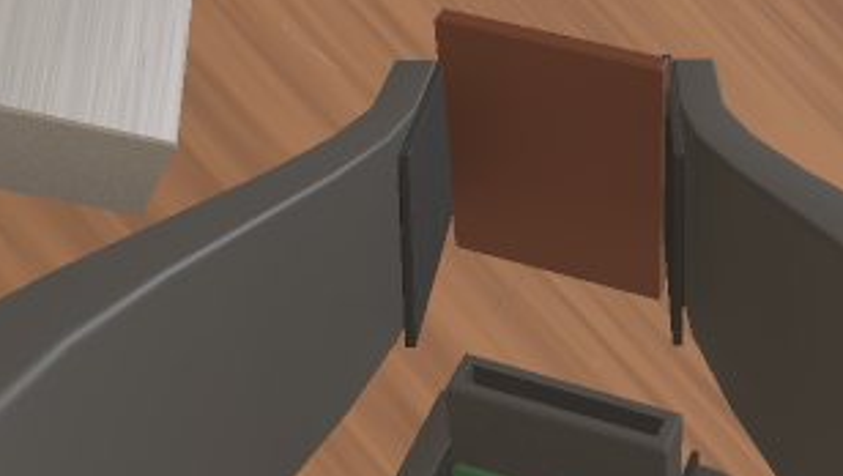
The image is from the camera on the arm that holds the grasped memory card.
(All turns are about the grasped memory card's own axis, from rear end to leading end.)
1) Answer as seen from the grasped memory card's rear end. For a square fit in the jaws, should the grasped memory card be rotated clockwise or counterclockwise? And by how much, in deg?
Counterclockwise, 20°
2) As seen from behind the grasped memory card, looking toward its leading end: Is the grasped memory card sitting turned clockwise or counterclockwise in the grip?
Clockwise
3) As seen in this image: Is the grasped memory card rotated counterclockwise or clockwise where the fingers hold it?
Clockwise
